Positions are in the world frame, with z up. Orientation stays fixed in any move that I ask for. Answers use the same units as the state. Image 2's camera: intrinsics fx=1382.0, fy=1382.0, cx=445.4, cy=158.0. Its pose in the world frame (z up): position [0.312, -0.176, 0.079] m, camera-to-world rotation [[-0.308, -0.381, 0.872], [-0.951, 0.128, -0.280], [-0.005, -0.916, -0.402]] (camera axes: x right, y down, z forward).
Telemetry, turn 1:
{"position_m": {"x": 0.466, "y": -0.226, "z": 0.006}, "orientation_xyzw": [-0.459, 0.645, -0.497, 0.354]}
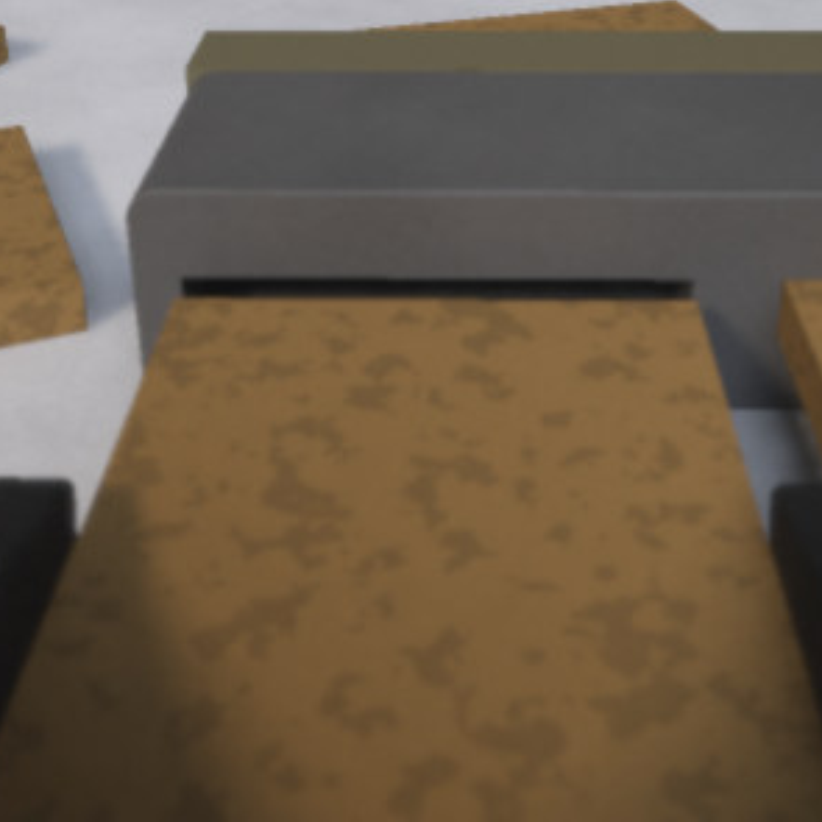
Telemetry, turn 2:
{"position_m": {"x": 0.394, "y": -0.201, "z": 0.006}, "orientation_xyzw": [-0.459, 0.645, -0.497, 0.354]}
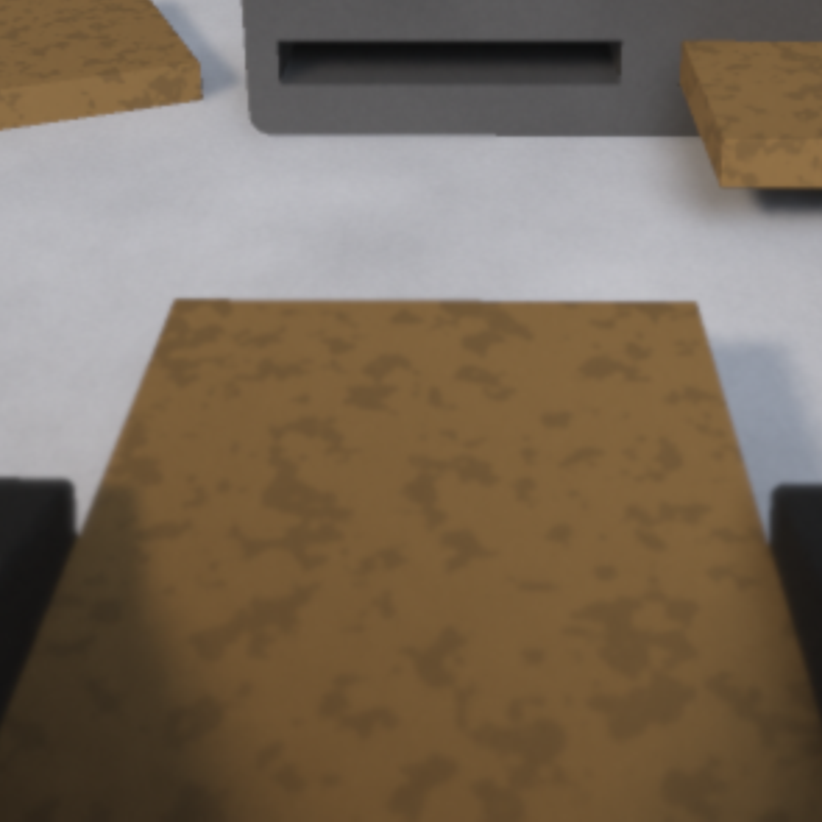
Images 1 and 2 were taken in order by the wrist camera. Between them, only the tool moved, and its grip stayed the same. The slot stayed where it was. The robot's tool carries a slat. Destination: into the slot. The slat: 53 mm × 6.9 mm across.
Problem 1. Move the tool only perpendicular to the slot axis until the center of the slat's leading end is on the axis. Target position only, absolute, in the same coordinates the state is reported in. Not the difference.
{"x": 0.394, "y": -0.201, "z": 0.006}
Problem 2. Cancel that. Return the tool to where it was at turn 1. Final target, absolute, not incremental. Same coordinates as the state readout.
{"x": 0.466, "y": -0.226, "z": 0.006}
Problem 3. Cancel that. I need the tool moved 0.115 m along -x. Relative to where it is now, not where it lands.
{"x": -0.115, "y": 0.000, "z": 0.000}
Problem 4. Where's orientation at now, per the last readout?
[-0.459, 0.645, -0.497, 0.354]
